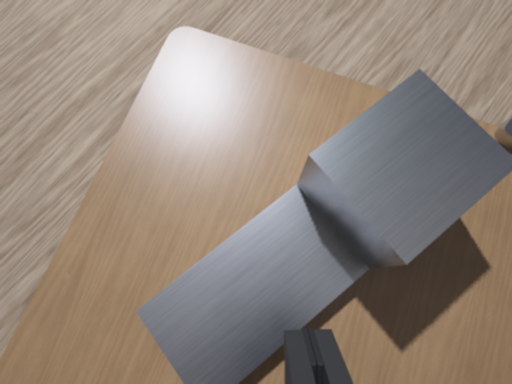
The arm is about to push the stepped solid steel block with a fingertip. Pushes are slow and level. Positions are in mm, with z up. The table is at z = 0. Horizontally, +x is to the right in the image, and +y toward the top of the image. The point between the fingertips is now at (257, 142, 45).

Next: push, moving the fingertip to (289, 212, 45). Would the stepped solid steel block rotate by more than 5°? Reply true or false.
false

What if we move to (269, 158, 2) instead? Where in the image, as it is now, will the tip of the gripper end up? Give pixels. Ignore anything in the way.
(319, 298)

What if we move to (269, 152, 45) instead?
(341, 323)

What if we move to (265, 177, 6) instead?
(310, 256)

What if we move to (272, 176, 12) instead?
(326, 258)
